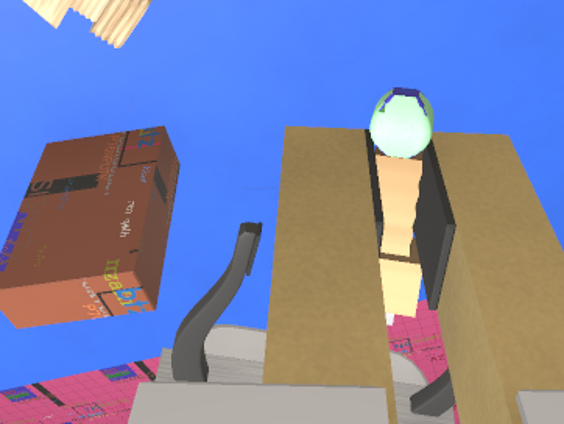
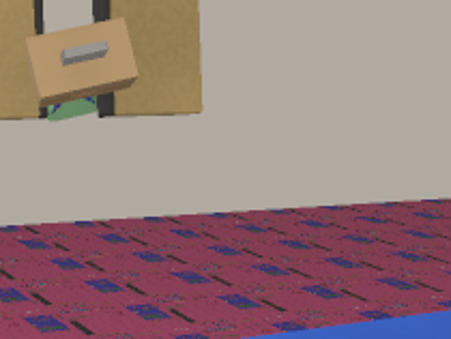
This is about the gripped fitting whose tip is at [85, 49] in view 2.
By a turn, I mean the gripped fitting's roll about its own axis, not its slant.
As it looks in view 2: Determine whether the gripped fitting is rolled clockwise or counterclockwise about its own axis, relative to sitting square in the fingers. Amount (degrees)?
11.4° counterclockwise
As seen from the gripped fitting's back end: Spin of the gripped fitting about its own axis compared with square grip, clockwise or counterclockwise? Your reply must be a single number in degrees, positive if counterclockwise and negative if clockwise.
-11.4
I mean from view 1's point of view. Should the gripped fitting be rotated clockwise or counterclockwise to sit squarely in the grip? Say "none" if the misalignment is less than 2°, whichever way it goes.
Counterclockwise
